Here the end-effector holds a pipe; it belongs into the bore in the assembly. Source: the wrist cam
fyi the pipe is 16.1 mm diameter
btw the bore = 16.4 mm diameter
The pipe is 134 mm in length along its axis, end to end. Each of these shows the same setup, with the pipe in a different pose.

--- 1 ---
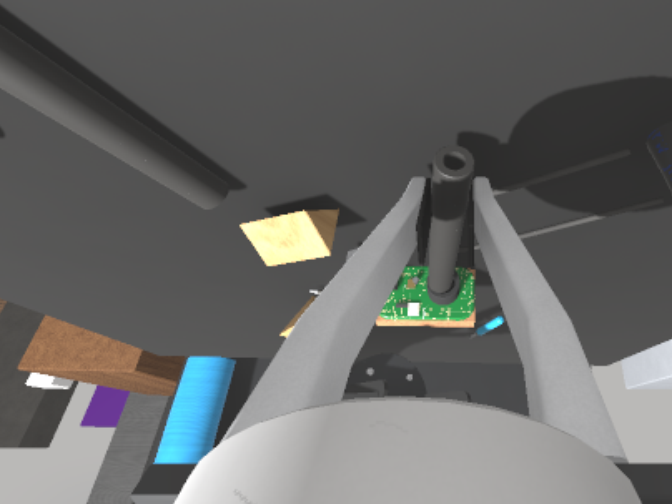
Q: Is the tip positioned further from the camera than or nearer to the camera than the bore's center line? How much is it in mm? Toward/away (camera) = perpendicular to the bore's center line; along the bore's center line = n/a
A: nearer, 1.1 mm
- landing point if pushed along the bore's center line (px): (440, 283)

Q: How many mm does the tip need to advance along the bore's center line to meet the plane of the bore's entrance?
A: Can't tell exactly at this size: probably 0 to 27 mm. A closer look would help.

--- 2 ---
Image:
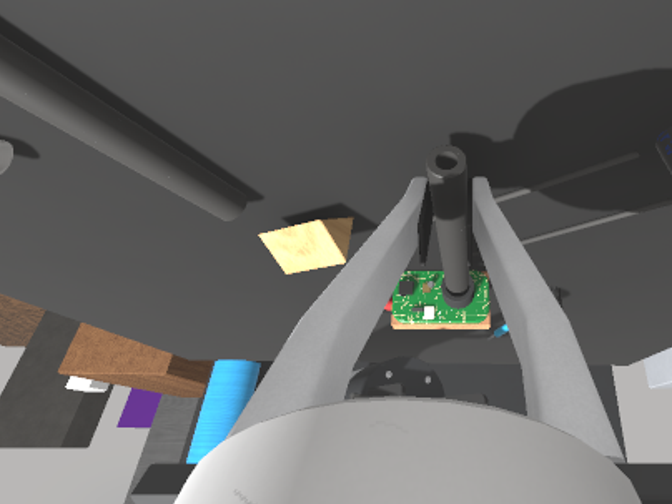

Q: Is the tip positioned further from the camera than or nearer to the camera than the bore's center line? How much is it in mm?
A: further, 0.1 mm
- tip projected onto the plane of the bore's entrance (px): (457, 285)

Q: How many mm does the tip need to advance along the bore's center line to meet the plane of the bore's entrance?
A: Can't tell exactly at this size: probably 1 to 31 mm. A closer look would help.

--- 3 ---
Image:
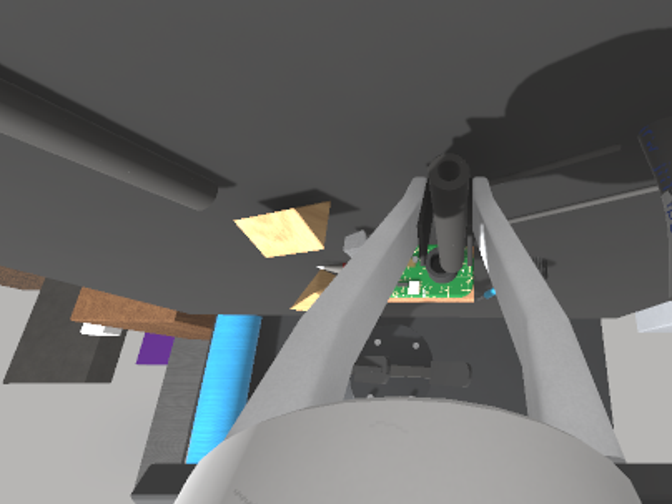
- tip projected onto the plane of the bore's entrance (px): (452, 261)

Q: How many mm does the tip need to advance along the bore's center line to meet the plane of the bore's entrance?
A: Can't tell exactly at this size: probably 0 to 24 mm. A closer look would help.

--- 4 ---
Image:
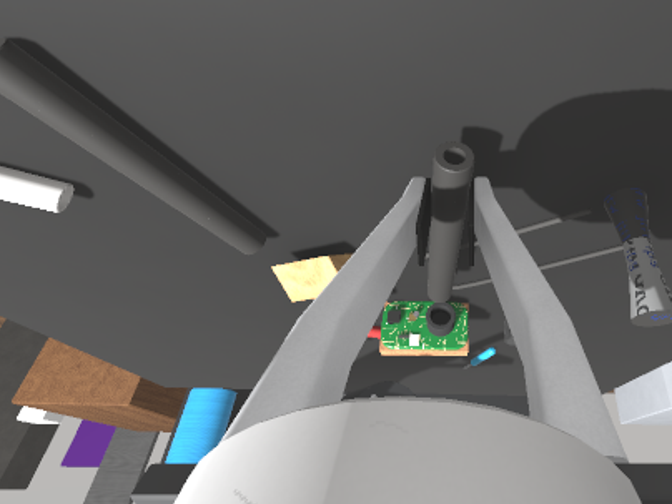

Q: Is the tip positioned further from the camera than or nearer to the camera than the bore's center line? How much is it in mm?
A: nearer, 4.2 mm
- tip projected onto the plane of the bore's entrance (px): (440, 320)

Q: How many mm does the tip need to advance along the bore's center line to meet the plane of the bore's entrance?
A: Can't tell exactly at this size: probably 48 to 82 mm. A closer look would help.

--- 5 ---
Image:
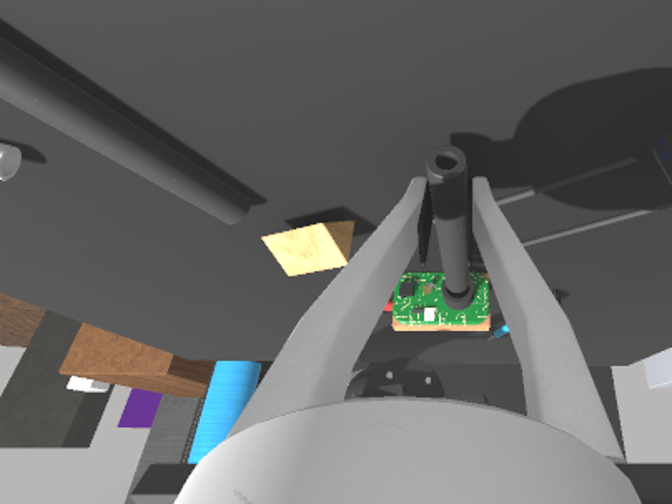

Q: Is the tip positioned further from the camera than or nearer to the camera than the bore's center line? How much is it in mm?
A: 0.0 mm
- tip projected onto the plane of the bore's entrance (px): (457, 287)

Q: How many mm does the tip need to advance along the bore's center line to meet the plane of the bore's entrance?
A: Can't tell exactly at this size: probably 5 to 34 mm. A closer look would help.

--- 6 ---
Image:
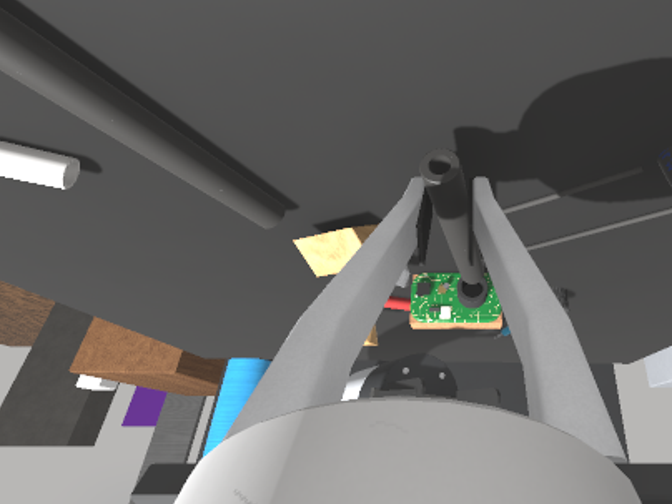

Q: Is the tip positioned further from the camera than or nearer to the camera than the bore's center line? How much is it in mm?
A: further, 0.1 mm
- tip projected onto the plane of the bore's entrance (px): (472, 286)

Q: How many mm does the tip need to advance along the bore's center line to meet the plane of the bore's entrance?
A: Can't tell exactly at this size: probably 21 to 52 mm. A closer look would help.
